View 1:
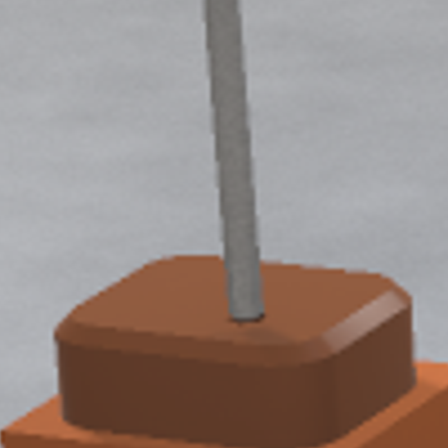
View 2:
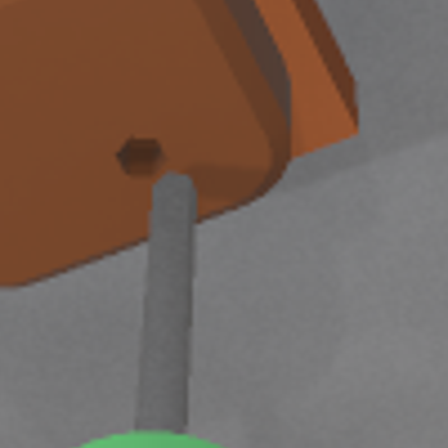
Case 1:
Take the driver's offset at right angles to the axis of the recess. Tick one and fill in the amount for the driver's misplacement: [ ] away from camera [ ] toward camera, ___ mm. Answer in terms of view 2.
Away from camera, 2.1 mm
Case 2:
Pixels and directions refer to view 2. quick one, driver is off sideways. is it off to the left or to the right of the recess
to the right
